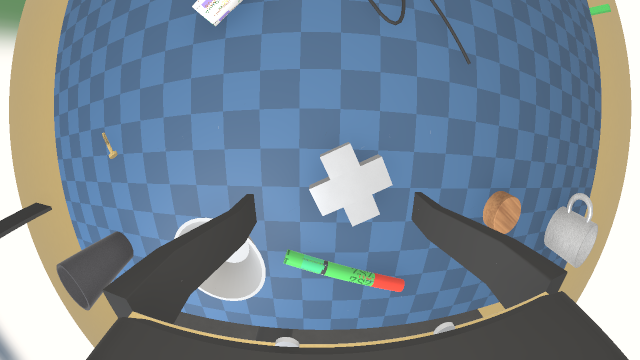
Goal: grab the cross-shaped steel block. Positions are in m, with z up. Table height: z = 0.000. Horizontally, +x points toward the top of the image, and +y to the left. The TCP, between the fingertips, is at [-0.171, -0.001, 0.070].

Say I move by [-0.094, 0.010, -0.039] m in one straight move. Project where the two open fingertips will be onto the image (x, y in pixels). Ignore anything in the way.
[266, 279] and [373, 278]

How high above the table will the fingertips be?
0.031 m

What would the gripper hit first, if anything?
The bowl
